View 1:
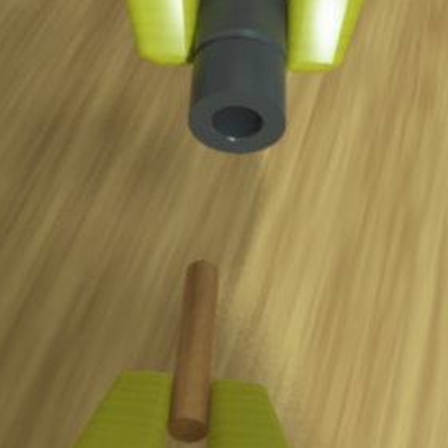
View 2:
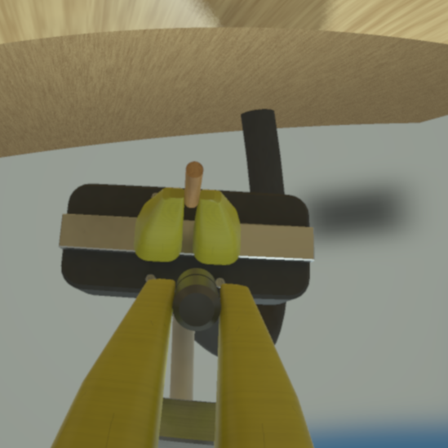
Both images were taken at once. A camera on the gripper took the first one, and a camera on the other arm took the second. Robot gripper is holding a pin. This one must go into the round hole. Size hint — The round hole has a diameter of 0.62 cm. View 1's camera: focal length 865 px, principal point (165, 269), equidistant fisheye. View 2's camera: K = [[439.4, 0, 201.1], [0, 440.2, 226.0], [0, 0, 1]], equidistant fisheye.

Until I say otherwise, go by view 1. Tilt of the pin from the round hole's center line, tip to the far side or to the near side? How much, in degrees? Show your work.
If it were straight, the pin would be seen about 60° from end-on
It's seen about 41° from end-on
Its back end leans 60 - 41 = 19° to the near side, so its tip points to the far side
So: far side, 19°
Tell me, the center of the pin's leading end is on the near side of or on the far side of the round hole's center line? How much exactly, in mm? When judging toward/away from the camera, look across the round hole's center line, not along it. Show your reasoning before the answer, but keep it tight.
View 1: tip at (202, 273), round hole at (236, 123)
View 2: tip at (194, 169), round hole at (196, 288)
Let g be the gap along the axis, d the offset away from view 1's camera, and s the offset to the right in view 1
s ≈ -3.3 mm
In view 1 it looks 23.1 mm out along the axis: 0.77 g + 0.64 d + 0.01 s = 23.1
In view 2 it looks 34.0 mm out along the axis: 0.22 g + 0.97 d - 0.1 s = 34.0
Solving: g = 1.5 mm, d = 34.4 mm
So: far side, 34.4 mm
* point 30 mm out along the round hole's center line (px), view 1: (224, 350)
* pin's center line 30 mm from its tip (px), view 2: (191, 200)
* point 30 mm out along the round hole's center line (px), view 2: (195, 269)
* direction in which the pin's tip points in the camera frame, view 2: [0.05, -0.24, -0.97]
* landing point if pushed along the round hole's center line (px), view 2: (194, 169)
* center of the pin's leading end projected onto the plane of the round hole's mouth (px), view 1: (203, 265)
